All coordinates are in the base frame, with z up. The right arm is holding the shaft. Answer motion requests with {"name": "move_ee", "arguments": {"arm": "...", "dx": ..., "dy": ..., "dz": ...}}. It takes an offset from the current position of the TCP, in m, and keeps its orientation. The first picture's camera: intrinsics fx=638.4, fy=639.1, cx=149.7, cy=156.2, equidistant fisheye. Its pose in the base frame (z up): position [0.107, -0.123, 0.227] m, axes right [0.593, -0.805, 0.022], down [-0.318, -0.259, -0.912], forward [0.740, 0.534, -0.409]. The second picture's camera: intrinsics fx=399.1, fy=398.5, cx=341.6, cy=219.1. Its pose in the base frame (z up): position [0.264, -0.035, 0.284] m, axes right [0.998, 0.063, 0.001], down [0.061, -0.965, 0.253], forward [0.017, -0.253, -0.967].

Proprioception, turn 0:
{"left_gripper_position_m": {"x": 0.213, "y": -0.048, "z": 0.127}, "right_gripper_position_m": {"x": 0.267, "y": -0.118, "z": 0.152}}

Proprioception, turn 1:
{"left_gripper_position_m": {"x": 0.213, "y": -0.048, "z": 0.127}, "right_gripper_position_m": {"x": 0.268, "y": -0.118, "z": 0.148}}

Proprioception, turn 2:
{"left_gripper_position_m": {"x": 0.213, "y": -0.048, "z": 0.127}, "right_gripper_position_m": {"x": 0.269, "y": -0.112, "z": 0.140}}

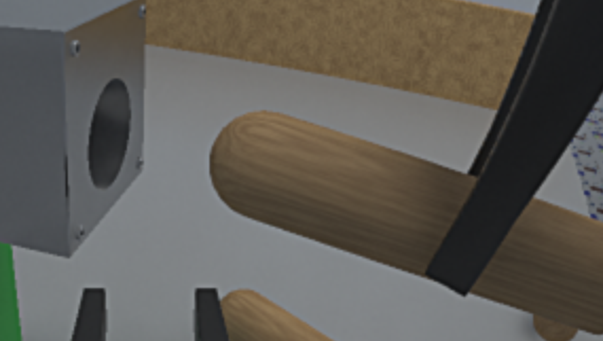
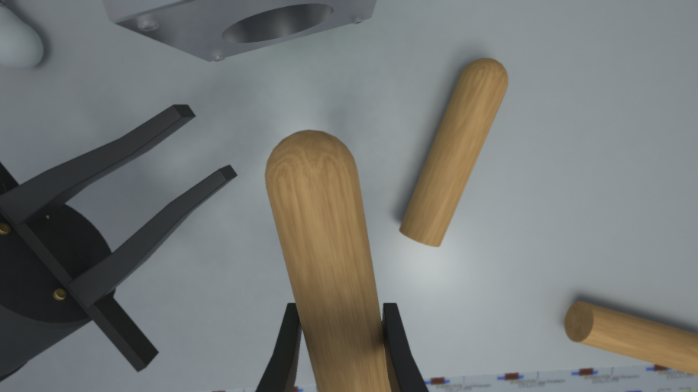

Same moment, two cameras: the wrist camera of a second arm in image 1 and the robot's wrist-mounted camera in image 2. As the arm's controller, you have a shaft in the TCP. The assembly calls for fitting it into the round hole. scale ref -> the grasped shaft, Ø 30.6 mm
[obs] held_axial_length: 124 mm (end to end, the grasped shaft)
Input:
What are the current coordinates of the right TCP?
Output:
{"x": 0.269, "y": -0.112, "z": 0.140}

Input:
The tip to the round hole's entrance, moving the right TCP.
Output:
{"name": "move_ee", "arguments": {"arm": "right", "dx": -0.008, "dy": 0.031, "dz": -0.001}}
